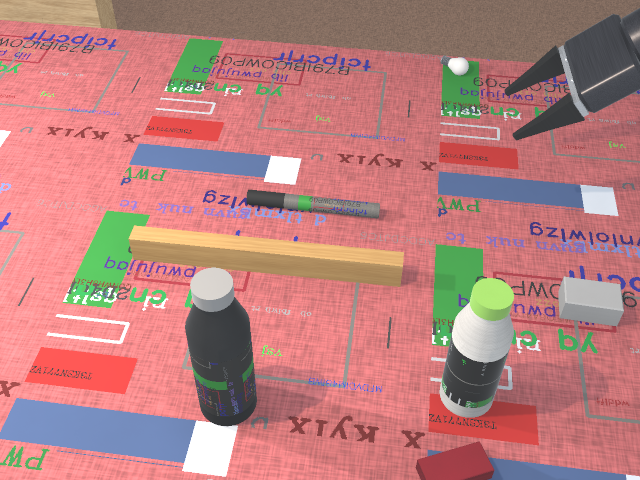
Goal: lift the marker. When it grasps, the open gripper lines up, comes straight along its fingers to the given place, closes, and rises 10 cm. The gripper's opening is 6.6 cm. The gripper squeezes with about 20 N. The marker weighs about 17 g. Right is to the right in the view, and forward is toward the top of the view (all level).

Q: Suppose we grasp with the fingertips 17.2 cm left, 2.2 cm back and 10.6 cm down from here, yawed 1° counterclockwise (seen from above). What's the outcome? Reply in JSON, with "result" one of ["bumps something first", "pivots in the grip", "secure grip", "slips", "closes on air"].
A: {"result": "secure grip"}
